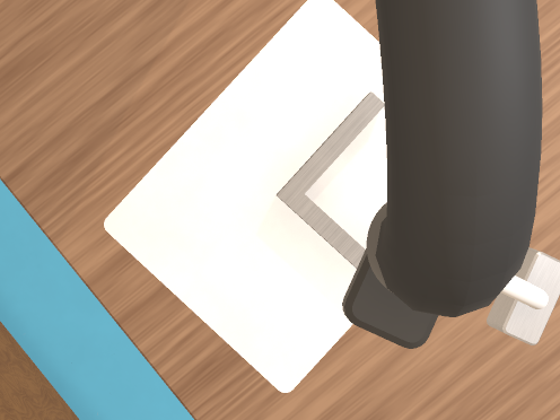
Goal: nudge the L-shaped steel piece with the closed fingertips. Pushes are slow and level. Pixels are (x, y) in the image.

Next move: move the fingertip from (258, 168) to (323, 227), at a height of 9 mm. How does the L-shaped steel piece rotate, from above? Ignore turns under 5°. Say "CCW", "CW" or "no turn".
CCW
